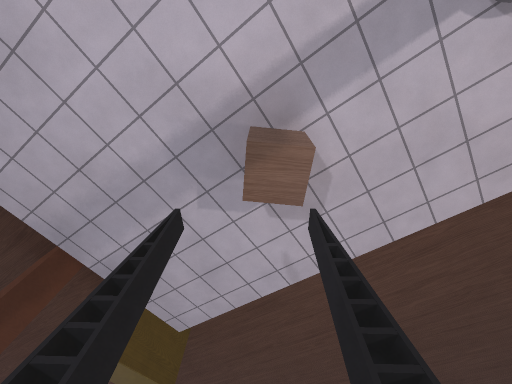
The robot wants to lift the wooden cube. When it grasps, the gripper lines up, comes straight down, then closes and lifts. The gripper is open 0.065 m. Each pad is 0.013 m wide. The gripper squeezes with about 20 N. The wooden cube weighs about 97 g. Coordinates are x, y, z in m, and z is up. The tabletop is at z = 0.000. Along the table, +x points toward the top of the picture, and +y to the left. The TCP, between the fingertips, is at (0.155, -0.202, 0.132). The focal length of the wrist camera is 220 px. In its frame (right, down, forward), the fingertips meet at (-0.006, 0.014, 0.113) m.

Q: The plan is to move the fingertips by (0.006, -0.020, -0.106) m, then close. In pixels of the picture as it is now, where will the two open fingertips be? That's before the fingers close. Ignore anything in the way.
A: (239, 147) and (310, 146)

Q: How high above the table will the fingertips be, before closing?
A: 0.026 m

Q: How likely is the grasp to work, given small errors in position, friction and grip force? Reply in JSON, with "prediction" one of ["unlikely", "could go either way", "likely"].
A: {"prediction": "likely"}
